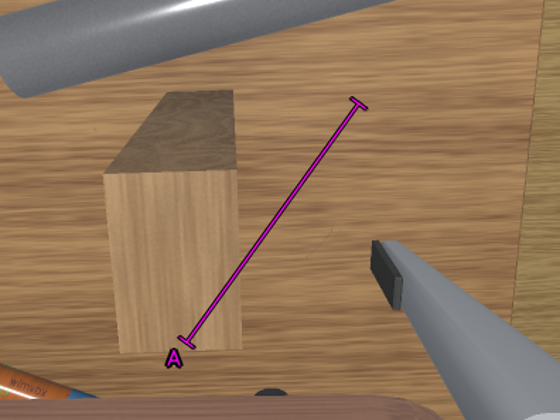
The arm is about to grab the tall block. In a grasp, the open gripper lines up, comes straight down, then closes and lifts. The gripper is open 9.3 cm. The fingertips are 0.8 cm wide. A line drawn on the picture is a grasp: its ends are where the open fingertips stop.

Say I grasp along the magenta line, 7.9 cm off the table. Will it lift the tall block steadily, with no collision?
No.
